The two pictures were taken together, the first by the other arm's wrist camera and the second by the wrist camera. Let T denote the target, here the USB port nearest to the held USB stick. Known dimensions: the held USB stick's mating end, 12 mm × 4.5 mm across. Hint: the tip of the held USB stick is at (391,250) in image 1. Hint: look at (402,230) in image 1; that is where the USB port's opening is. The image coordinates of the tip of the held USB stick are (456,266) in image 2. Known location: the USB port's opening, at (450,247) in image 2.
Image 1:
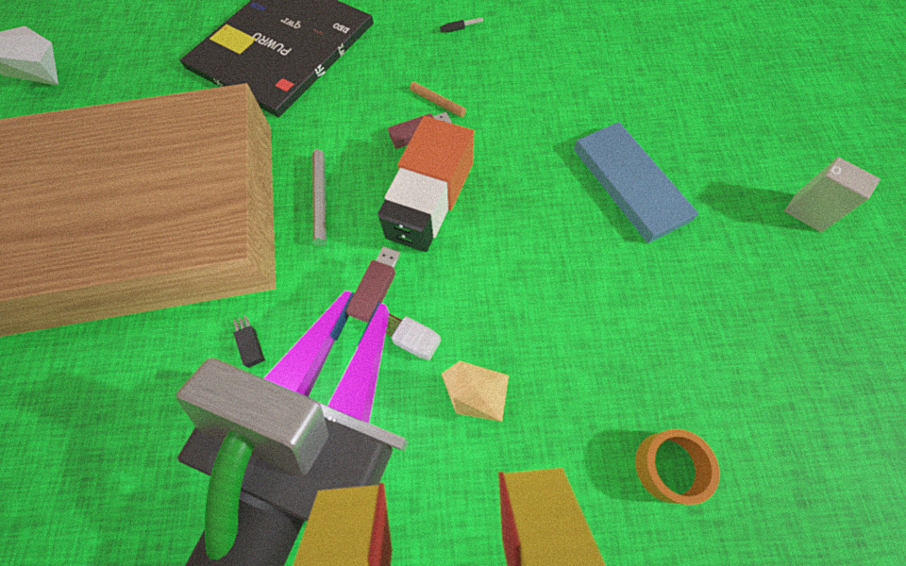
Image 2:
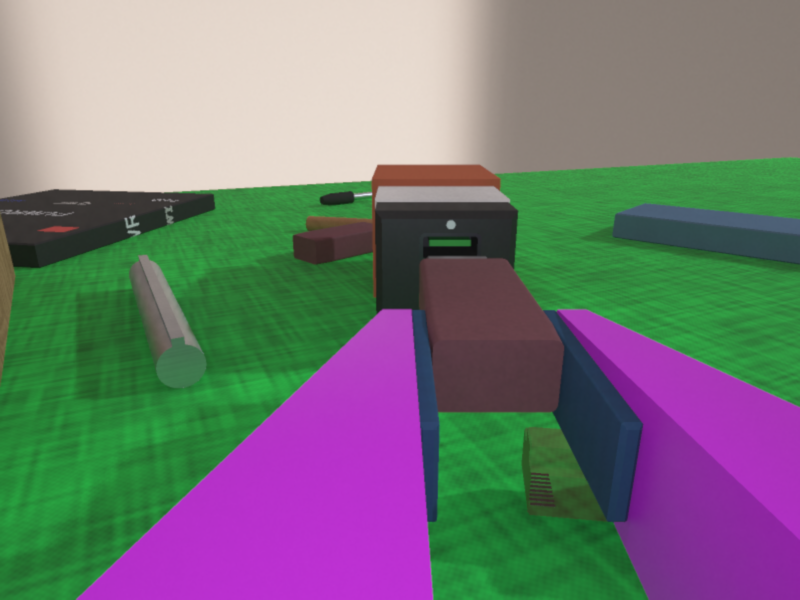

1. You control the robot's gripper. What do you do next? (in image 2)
It's lined up and straight, so push it straight in.
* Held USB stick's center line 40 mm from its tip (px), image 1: (365,304)
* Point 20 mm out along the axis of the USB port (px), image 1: (389,255)
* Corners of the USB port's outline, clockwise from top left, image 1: (393,225), (410,231), (411,235), (394,229)
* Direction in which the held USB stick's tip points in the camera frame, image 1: [0.36, -0.85, 0.37]
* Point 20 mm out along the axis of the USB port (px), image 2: (458,271)
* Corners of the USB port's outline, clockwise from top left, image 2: (423,236), (478,236), (477,258), (422,258)
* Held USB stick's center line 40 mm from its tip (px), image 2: (485,346)
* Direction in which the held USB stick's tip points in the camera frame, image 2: [0.00, -0.33, 0.95]
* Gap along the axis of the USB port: 17 mm
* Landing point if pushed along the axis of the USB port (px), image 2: (449,247)
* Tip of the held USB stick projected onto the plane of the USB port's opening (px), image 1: (402,230)
